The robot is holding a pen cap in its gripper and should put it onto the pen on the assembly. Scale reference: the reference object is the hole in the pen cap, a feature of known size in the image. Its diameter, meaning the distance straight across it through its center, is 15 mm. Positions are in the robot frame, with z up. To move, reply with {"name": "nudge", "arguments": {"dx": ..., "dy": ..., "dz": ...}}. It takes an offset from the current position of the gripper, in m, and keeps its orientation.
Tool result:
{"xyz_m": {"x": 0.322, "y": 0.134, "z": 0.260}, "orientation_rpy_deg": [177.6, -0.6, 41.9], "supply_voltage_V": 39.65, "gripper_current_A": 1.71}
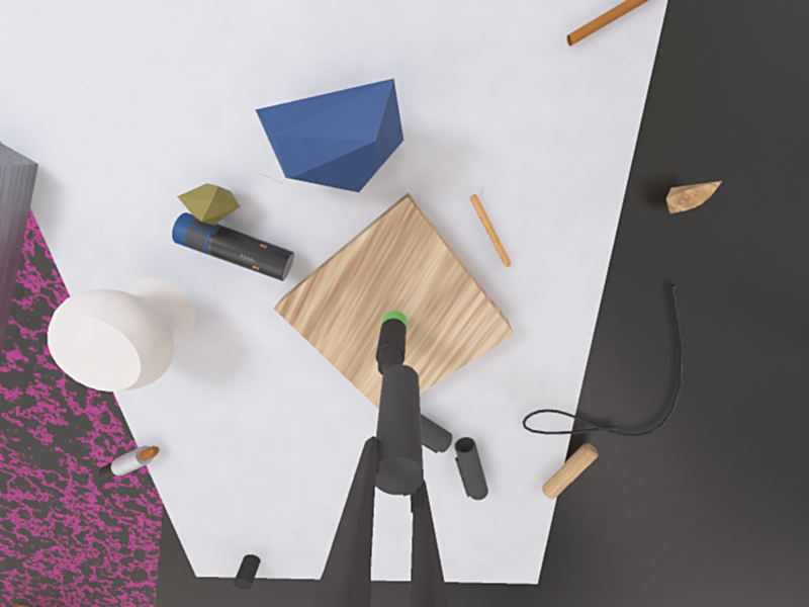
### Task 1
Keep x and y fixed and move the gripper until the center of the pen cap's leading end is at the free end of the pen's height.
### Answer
{"name": "nudge", "arguments": {"dx": 0.000, "dy": 0.000, "dz": -0.009}}
